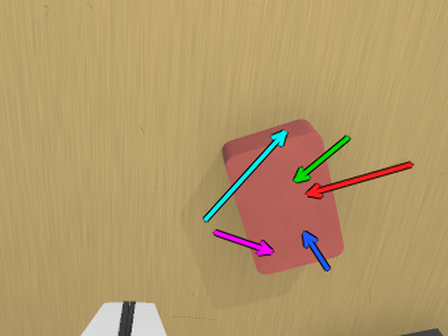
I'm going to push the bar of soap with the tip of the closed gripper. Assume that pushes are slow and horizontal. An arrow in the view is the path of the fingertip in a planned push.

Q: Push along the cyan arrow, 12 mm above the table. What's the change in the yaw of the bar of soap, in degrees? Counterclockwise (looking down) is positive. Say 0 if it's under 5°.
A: -42
